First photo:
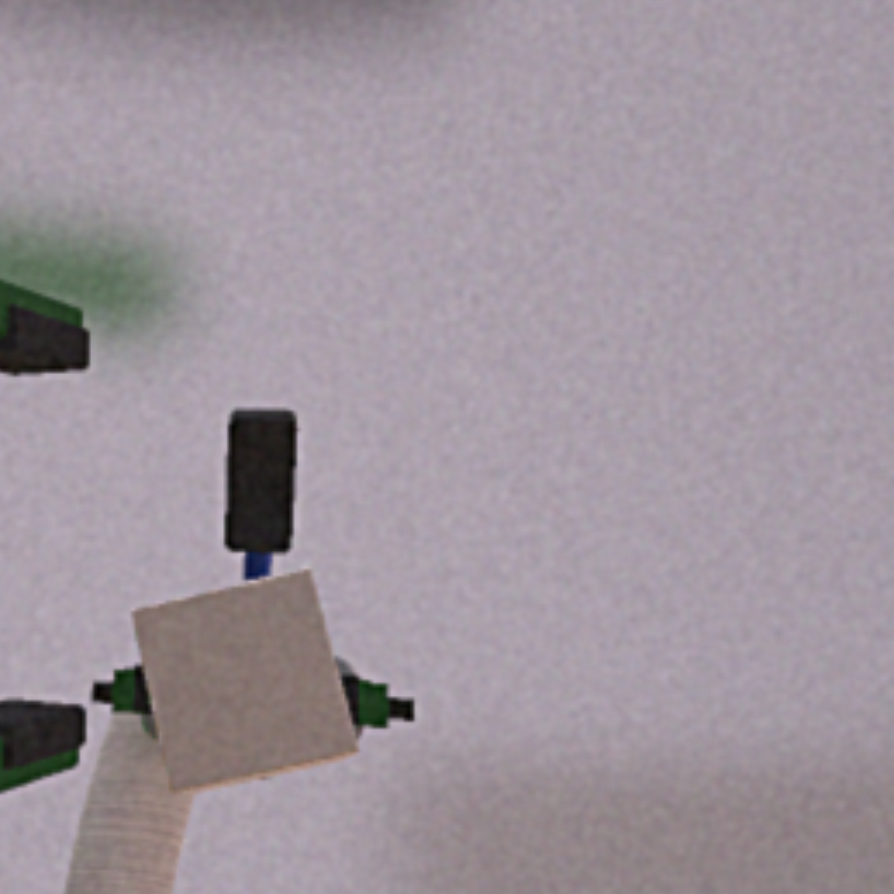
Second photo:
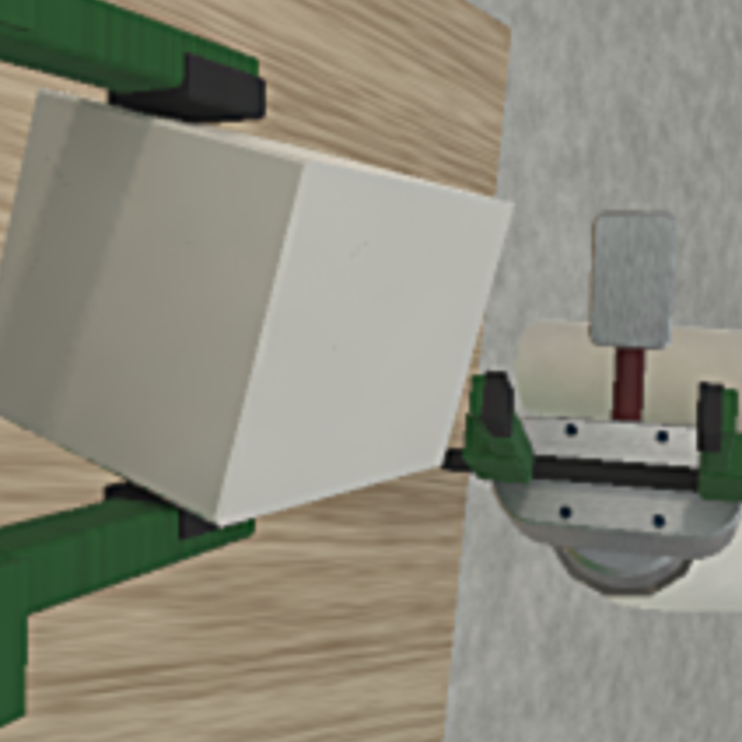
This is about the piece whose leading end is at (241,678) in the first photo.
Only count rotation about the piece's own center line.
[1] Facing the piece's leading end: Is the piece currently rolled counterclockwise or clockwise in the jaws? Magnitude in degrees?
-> counterclockwise, 16 degrees

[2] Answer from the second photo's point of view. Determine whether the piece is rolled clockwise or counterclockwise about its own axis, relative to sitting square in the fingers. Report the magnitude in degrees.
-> clockwise, 16 degrees

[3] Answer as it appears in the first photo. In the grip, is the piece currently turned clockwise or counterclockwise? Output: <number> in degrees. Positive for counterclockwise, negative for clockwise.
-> 16

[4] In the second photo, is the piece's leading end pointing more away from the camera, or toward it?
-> away
